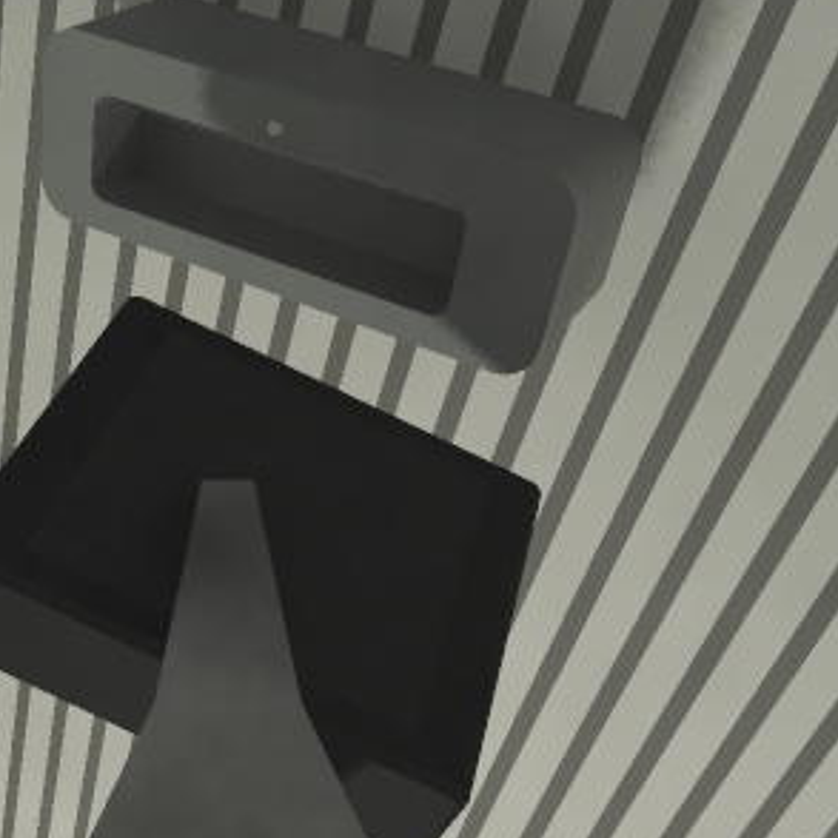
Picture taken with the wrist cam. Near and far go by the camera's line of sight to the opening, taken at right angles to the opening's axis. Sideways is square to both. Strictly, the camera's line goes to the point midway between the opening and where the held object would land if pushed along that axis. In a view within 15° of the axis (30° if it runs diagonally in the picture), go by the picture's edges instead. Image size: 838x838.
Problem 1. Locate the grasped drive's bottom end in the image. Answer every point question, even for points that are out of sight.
[319, 427]
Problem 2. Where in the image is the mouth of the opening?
[265, 202]
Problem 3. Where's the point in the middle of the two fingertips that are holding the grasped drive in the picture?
[227, 596]
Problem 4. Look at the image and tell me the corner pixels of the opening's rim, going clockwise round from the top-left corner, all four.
[94, 90], [470, 210], [444, 321], [90, 196]
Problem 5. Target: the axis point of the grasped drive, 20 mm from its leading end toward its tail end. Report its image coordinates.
[279, 514]
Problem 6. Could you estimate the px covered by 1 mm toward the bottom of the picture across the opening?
6.9
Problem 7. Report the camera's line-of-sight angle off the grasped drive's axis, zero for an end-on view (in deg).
37.0°
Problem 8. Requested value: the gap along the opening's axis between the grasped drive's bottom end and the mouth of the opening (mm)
25 mm
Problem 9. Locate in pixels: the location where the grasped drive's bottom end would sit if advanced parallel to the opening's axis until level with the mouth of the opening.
[396, 358]
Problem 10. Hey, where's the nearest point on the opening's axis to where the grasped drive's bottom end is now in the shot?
[174, 256]
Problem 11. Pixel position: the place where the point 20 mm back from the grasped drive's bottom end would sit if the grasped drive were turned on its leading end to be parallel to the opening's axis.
[247, 491]
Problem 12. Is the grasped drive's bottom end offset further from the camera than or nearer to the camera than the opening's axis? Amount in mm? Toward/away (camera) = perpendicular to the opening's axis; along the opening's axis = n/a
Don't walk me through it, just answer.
nearer, 4 mm
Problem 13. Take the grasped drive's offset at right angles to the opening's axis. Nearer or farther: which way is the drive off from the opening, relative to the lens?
Nearer
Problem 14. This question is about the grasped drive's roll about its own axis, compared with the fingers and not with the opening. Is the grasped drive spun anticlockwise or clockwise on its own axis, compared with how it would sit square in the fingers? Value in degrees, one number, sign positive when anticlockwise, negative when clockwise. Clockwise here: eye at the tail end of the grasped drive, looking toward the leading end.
-22.2
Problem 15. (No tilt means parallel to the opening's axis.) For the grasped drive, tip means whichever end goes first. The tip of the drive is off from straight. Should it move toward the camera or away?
toward
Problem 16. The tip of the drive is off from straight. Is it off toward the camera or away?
away
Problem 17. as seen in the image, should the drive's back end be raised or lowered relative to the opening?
it should be raised.
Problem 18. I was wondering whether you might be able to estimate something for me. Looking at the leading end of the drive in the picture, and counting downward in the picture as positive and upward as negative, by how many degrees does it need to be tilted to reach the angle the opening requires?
+13.4°
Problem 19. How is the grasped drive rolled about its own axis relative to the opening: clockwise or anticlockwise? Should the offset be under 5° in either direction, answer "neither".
clockwise
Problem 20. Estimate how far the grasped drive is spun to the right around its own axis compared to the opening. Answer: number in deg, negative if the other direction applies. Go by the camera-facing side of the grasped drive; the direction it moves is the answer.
14.2
